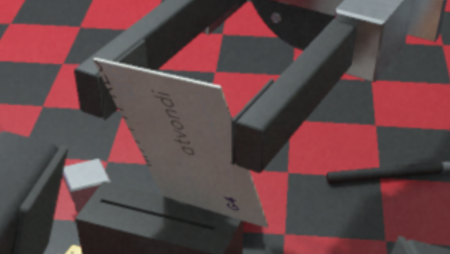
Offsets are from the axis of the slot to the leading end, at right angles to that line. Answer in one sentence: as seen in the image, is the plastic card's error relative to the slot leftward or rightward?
Its error is rightward.
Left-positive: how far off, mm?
-26 mm
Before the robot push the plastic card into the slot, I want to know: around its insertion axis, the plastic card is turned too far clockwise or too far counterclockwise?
Too far clockwise
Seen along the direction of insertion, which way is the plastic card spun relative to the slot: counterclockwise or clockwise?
It's spun clockwise.
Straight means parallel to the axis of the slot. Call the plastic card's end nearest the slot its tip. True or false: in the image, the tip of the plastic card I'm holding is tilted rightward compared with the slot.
True
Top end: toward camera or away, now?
toward
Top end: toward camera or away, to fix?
away
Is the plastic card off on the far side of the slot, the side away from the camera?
No
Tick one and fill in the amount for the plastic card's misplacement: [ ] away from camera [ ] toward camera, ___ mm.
Toward camera, 2 mm
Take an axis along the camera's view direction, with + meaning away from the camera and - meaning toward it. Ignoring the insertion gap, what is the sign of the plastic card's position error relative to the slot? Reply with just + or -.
-
